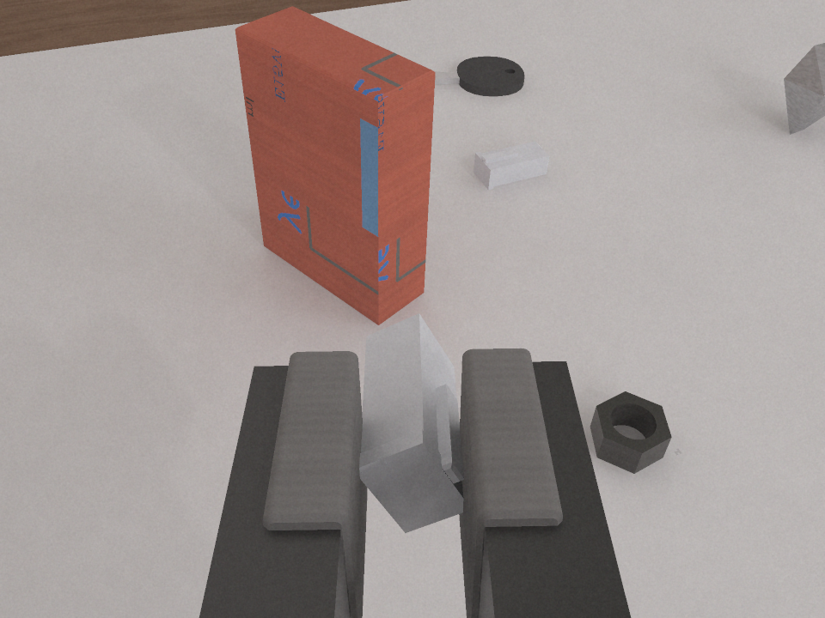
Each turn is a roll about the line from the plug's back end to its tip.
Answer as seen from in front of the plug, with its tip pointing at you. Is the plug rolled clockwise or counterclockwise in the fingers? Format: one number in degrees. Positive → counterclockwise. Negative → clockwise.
-27
